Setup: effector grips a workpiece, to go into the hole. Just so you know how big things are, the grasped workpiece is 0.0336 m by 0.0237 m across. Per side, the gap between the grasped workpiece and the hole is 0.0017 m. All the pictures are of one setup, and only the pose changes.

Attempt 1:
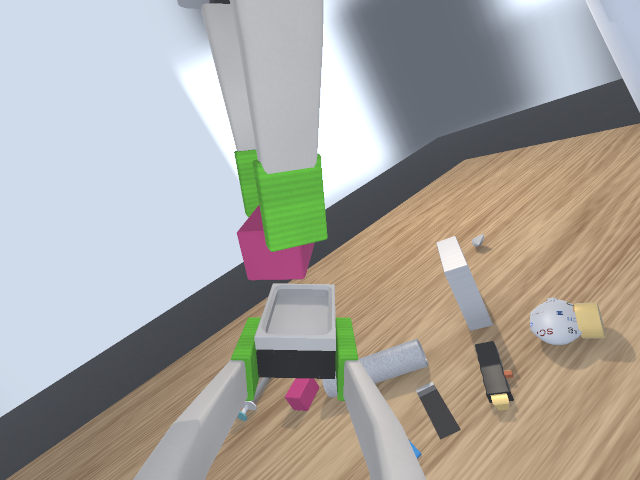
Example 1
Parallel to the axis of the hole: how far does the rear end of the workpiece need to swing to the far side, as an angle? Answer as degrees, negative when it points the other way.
4
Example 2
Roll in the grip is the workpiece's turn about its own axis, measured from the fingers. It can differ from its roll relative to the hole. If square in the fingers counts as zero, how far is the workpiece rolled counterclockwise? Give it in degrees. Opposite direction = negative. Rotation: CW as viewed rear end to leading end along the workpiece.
-29
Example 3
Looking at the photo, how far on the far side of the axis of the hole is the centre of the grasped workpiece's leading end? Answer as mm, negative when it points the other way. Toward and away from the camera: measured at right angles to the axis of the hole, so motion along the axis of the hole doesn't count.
1
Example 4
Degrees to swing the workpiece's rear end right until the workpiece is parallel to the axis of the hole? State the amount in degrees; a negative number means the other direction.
6
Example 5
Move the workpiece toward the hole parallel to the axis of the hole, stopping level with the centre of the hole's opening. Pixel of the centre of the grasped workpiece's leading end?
(287, 306)

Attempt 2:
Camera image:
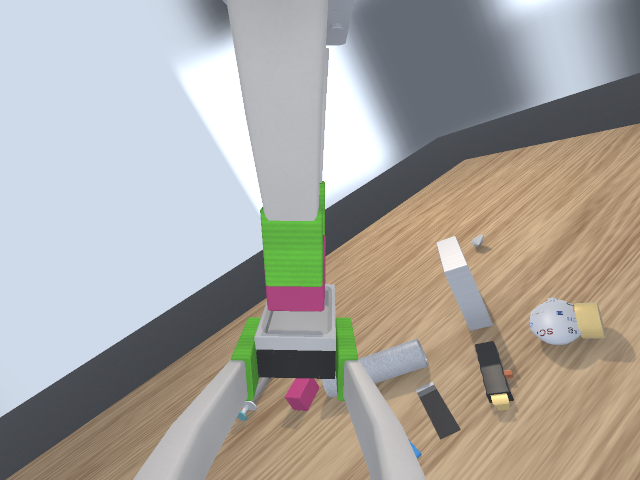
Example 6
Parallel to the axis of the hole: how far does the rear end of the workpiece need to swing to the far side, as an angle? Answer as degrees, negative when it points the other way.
0
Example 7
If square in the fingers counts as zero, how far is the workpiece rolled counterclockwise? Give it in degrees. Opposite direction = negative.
0
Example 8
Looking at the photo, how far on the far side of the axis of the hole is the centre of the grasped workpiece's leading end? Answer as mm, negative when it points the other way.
0
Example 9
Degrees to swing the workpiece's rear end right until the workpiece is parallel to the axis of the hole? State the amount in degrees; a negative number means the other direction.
0
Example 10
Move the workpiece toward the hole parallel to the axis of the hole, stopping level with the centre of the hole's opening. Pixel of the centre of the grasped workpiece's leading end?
(299, 306)

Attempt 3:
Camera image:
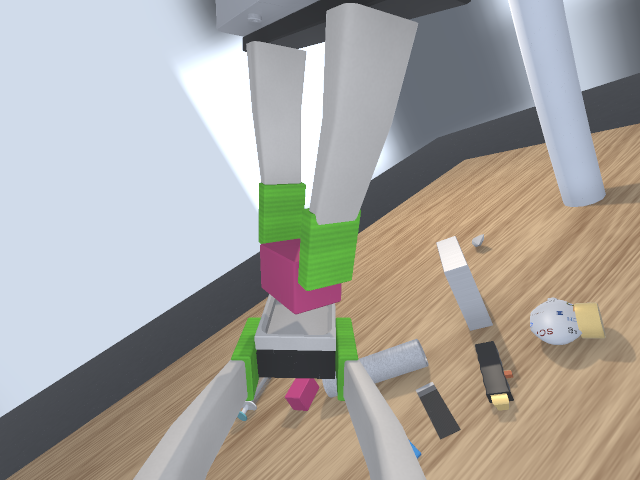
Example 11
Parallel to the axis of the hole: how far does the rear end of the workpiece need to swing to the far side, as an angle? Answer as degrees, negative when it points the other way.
-8
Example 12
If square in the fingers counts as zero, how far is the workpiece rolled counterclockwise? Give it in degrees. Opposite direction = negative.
3
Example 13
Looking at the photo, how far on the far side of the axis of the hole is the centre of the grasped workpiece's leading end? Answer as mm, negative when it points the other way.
-2
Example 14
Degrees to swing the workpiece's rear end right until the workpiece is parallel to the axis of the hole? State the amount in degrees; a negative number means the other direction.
-1
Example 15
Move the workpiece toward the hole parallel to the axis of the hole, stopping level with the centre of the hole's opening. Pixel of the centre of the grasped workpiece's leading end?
(299, 309)

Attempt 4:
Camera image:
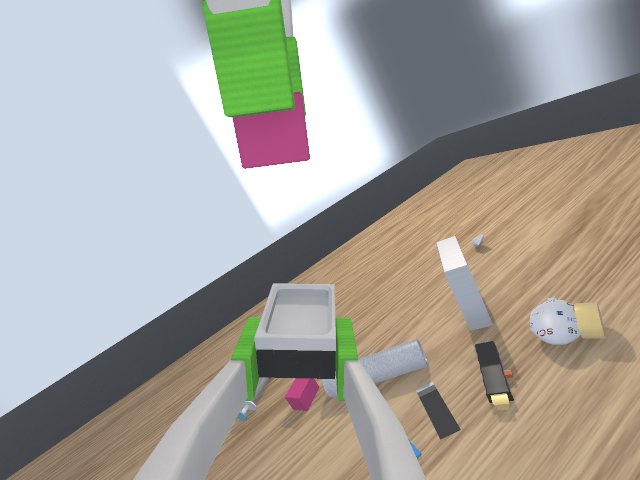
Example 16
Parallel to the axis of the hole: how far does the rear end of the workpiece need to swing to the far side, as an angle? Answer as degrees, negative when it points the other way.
-4
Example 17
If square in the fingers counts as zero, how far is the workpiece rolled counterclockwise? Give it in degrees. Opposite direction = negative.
7
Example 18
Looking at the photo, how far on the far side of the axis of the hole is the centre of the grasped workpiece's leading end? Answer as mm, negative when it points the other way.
1
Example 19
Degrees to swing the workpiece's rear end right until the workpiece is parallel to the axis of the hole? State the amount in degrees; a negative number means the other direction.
6
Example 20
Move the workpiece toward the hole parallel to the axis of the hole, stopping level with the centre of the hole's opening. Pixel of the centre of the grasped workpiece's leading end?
(286, 306)

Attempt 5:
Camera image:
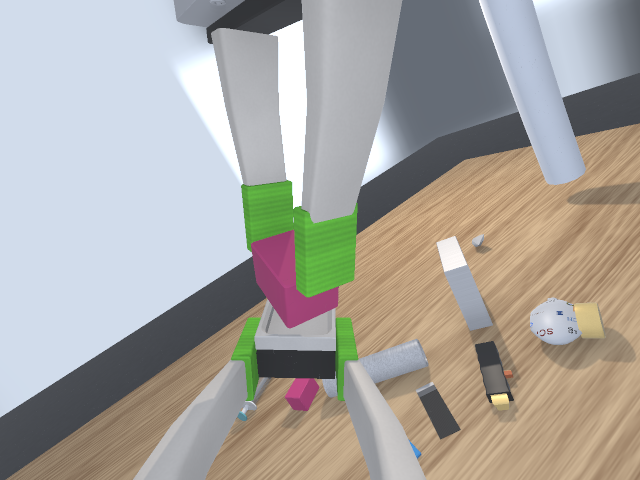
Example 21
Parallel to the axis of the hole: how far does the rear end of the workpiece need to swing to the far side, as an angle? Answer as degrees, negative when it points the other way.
11
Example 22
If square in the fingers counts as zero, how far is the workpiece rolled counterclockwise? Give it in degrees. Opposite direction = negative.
-4
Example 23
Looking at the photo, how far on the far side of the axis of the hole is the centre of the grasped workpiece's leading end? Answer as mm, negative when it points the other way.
-7
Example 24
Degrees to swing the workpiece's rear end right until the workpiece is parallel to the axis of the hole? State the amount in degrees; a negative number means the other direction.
1
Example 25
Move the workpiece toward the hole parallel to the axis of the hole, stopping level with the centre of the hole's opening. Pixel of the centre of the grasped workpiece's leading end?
(296, 315)

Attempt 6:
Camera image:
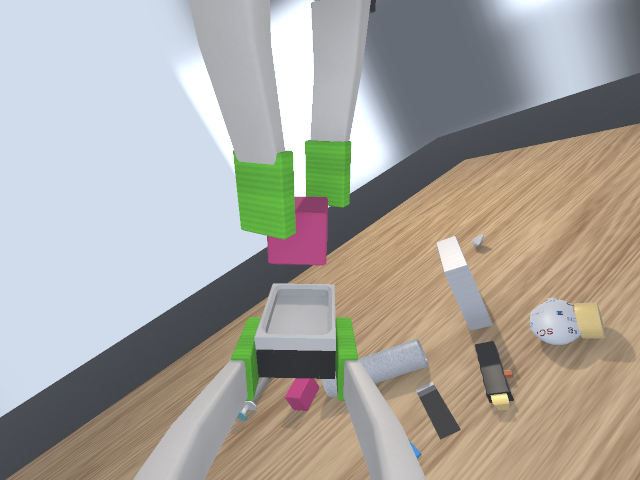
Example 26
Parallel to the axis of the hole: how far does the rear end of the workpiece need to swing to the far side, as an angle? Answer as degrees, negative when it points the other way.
-3
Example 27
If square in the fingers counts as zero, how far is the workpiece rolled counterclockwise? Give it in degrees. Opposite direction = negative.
28
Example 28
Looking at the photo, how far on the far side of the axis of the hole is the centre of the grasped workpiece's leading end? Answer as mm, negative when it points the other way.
5
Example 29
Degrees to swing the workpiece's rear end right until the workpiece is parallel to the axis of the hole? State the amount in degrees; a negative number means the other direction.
-1
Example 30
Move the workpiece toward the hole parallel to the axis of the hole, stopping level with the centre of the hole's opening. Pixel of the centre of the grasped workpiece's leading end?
(302, 301)

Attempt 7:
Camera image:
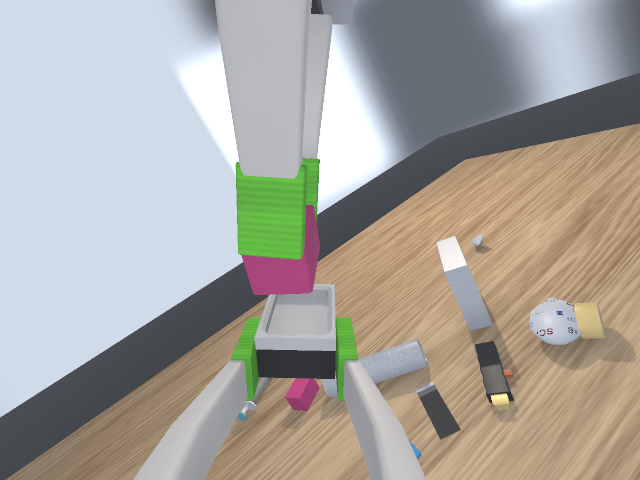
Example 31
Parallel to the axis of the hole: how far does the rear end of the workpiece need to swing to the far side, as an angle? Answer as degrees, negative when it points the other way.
9
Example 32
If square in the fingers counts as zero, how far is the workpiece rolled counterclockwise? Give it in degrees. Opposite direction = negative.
-2
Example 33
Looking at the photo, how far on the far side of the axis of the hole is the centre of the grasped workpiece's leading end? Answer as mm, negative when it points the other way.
-5
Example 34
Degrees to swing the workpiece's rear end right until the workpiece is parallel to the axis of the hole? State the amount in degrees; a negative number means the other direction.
8
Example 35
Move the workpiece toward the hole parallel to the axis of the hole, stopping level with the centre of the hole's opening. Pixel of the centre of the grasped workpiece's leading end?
(291, 313)
